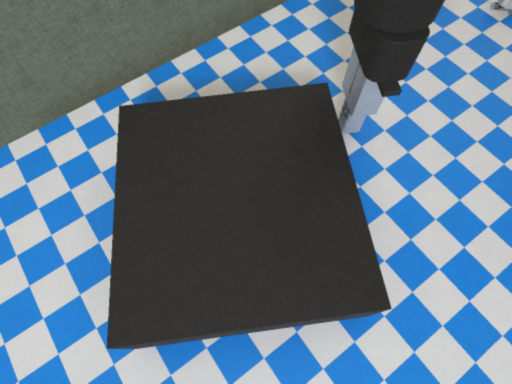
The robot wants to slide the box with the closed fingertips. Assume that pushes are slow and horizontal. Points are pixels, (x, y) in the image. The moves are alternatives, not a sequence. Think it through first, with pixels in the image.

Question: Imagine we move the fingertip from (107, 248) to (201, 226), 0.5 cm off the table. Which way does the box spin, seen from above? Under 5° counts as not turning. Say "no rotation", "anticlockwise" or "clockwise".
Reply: Center of mass: (238, 207)
Looking along the push, its line passes 0.1 cm right of the center of mass.
That leaves almost no lever to turn it.
Answer: no rotation

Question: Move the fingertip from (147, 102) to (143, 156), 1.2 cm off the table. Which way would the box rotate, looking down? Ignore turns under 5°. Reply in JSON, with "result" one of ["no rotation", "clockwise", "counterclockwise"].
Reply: Center of mass: (238, 207)
Looking along the push, its line passes 10.1 cm right of the center of mass.
Pushing on the right turns it counterclockwise.
Answer: {"result": "counterclockwise"}
